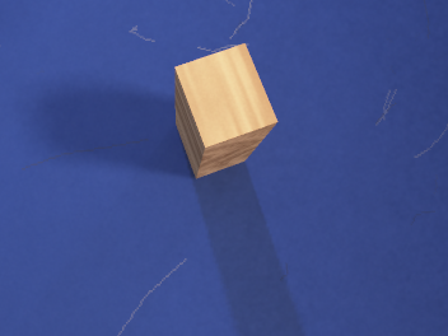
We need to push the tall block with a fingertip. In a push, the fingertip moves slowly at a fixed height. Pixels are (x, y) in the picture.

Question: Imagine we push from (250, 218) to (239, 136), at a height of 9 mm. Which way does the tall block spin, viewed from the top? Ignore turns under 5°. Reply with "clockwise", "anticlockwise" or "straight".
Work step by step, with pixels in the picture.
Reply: In the picture, it goes mostly up.
The center of mass is at (216, 122). Projected to the push's height, it's at (211, 137).
The push's line passes right of the center of mass.
Pushing up, right of the center of mass, turns it counterclockwise.
Answer: anticlockwise
